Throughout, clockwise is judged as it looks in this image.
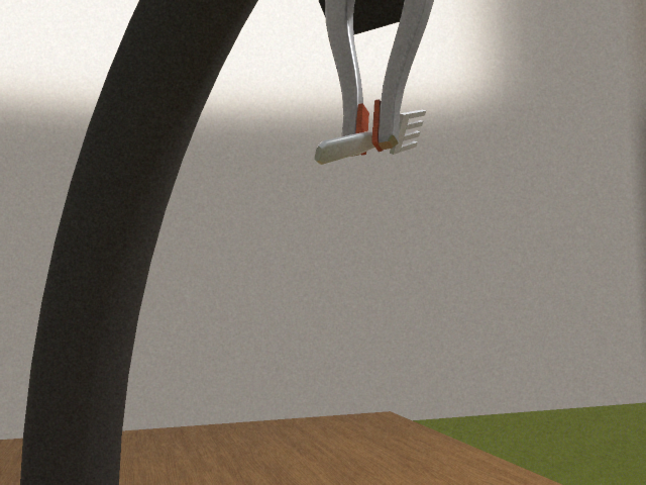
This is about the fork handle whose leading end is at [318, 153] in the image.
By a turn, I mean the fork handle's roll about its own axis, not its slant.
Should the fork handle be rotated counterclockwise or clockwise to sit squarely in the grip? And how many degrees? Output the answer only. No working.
27.8 degrees counterclockwise
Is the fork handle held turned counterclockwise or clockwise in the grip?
Clockwise
